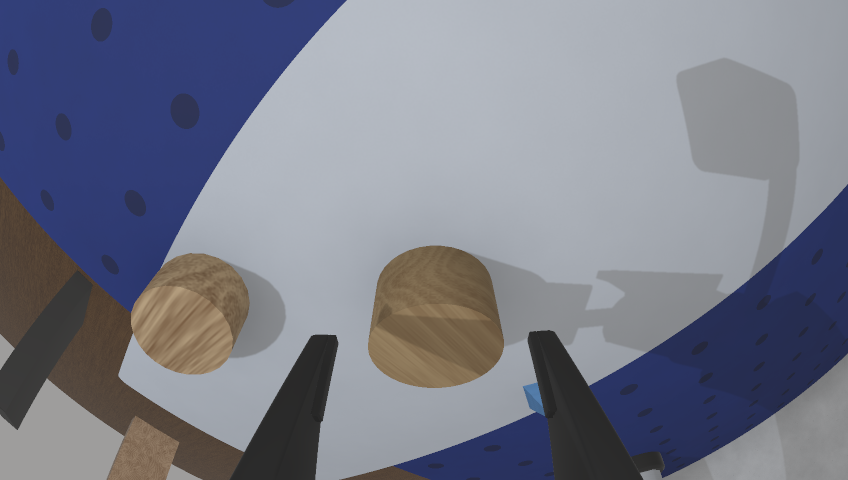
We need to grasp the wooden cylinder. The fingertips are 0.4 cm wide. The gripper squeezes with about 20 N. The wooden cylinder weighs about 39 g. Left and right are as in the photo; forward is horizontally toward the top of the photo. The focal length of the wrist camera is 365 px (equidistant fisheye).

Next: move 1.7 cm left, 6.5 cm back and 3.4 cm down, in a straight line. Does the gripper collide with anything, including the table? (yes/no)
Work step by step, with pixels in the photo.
Path of the gripper's tip: [432, 339] to [395, 371]
Height above the table: 4.7 cm to 1.3 cm
After 3.3 cm, a finger hits the wooden cylinder at [488, 357].
Answer: yes
